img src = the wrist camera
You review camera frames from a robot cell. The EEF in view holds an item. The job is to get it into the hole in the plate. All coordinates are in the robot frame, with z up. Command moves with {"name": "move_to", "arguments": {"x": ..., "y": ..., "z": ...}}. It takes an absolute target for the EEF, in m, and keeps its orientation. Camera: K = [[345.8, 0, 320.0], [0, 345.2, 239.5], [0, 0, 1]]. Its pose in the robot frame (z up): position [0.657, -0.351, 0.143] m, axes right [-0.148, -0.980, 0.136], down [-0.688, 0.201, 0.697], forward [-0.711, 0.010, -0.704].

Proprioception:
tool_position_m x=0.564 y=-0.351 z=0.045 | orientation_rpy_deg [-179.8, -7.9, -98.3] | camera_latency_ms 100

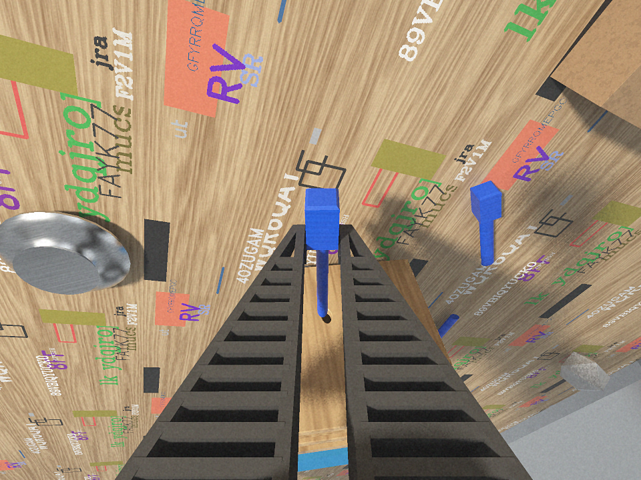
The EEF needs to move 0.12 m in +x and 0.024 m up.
{"name": "move_to", "arguments": {"x": 0.684, "y": -0.351, "z": 0.069}}
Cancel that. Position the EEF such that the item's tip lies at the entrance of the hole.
{"name": "move_to", "arguments": {"x": 0.547, "y": -0.352, "z": 0.038}}
